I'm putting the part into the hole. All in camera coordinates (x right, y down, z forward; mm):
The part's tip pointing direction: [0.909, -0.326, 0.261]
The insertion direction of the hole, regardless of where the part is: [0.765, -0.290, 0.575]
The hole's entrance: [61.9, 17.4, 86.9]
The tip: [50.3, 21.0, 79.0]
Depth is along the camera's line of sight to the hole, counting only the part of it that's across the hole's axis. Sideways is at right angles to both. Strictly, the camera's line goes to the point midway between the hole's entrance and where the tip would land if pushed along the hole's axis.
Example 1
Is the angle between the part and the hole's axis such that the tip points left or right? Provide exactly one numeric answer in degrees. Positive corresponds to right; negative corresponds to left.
14
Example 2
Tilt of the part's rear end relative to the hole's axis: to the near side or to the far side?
far side
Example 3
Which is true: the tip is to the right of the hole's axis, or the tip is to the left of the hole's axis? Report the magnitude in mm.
left, 1 mm
